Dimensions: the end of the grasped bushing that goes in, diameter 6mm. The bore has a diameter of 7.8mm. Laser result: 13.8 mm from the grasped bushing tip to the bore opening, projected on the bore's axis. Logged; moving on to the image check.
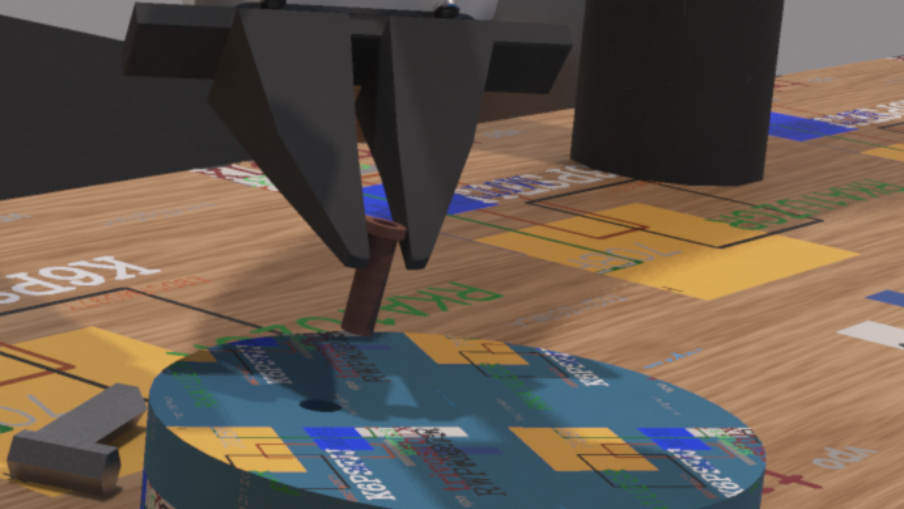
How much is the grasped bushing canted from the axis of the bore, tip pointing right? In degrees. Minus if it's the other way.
-9
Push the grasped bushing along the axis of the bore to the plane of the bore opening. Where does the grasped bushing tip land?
(349, 403)
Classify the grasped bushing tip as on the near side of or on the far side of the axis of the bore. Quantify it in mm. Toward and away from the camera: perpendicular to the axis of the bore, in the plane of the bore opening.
Far side, 2.8 mm
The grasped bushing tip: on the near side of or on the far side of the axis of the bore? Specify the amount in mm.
Far side, 2.8 mm
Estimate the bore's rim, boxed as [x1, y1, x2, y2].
[299, 398, 341, 411]
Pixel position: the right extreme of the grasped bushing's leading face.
(372, 335)
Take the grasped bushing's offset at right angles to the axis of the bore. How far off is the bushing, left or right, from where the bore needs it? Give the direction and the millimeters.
5.3 mm right
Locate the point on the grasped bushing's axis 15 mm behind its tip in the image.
(377, 252)
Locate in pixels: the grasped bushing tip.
(356, 331)
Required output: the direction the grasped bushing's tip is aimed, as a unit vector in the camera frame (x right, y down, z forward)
[-0.25, 0.96, 0.16]
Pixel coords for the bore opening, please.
(320, 405)
